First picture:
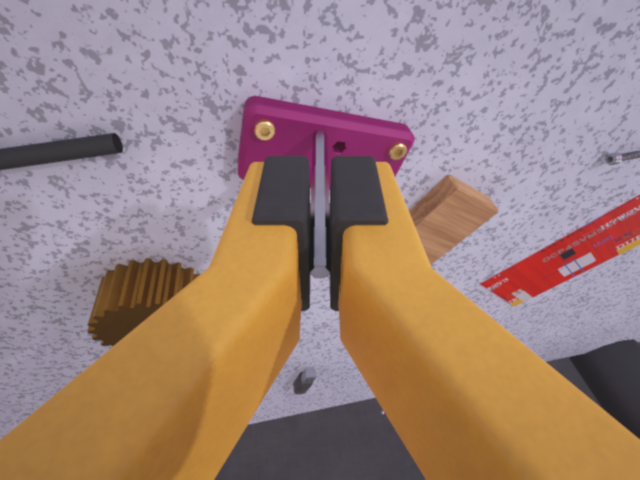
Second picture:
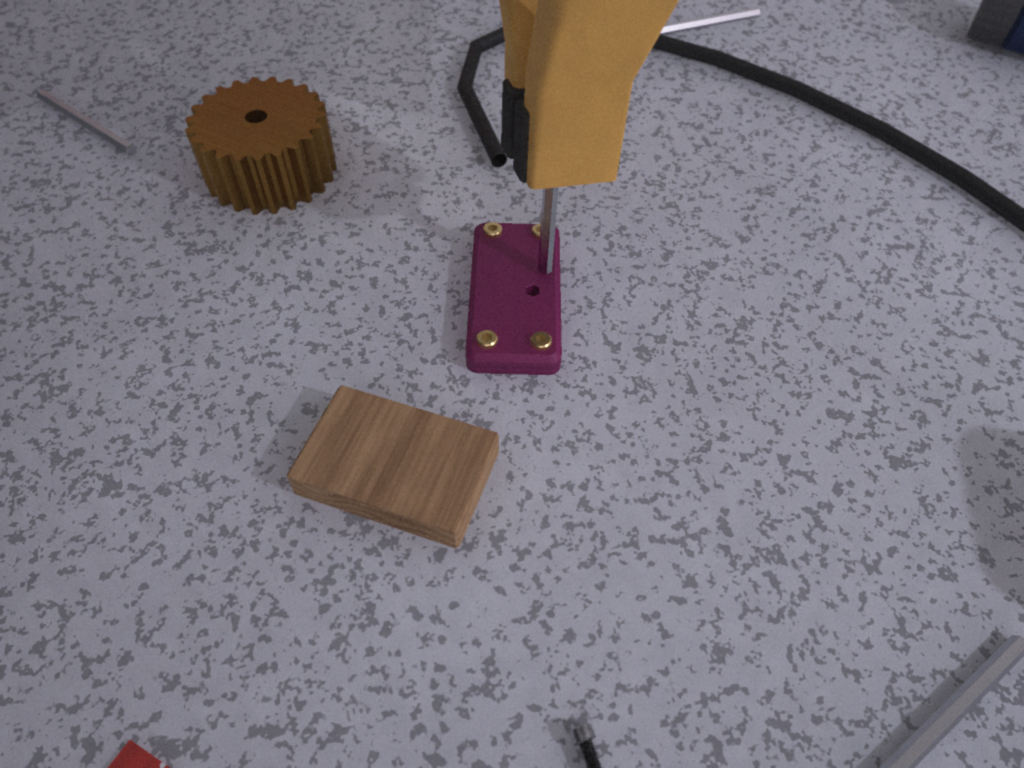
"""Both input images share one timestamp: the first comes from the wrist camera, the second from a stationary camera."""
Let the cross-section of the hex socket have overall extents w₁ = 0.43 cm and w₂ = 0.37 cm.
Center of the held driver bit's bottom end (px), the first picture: (320, 135)
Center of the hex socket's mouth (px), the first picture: (339, 147)
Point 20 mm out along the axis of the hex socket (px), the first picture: (356, 192)
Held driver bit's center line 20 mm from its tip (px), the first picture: (320, 176)
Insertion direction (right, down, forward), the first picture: [-0.17, -0.74, 0.64]
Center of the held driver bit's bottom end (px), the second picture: (544, 270)
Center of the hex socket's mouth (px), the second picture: (532, 290)
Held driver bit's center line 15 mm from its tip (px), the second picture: (548, 223)
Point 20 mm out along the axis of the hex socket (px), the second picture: (535, 235)
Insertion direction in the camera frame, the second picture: [-0.01, 0.58, 0.81]
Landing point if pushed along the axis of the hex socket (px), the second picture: (544, 272)
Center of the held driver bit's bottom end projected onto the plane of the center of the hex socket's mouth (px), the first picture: (319, 134)
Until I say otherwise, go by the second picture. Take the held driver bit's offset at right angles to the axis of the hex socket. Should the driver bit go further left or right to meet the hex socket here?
left
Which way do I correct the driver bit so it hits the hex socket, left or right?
left
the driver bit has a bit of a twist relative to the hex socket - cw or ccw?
ccw
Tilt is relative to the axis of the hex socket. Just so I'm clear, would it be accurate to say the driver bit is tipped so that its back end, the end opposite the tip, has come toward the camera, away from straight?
No
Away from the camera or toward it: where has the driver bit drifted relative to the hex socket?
Away from it
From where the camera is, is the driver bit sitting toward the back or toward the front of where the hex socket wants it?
back
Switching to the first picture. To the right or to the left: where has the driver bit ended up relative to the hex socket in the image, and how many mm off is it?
To the left, 4.0 mm
